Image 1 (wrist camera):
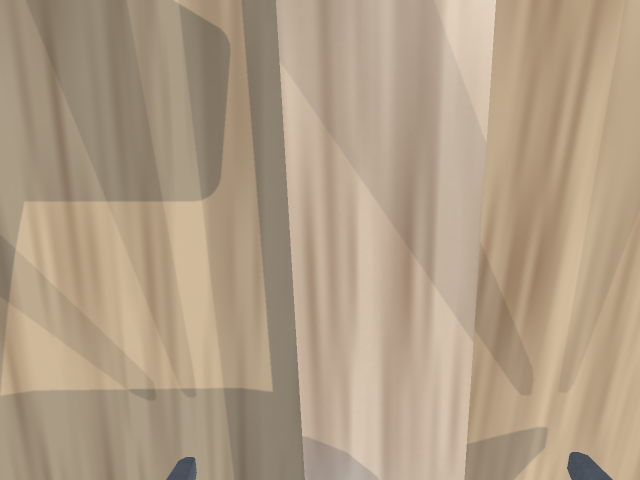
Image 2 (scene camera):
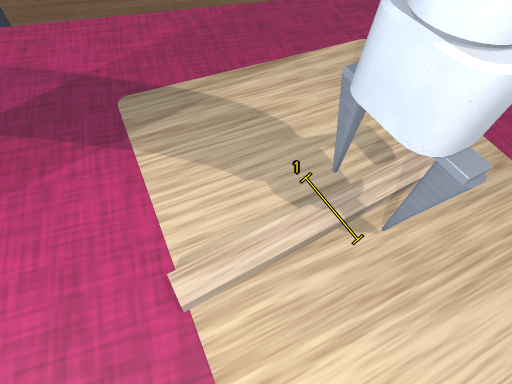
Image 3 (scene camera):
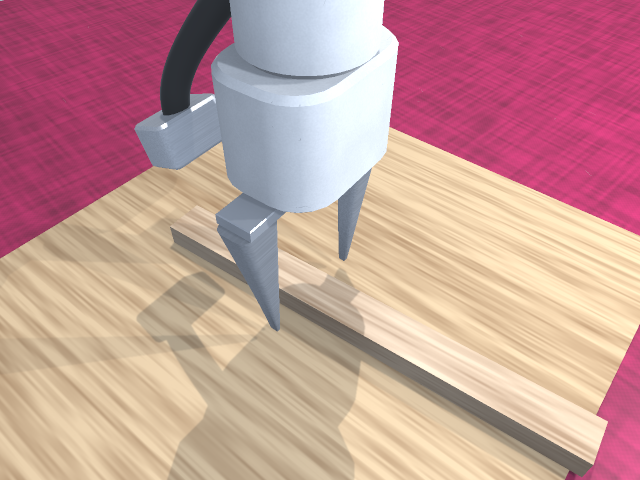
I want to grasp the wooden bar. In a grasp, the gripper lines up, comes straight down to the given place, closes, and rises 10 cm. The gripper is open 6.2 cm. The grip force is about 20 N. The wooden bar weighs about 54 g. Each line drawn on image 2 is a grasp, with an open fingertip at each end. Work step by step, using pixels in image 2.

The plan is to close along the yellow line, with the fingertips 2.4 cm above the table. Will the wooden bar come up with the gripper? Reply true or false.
Open fingertips: (305, 177) and (357, 239)
Way in: clear.
Between the pads: nothing. They close 1.0 cm short of it.
Answer: false
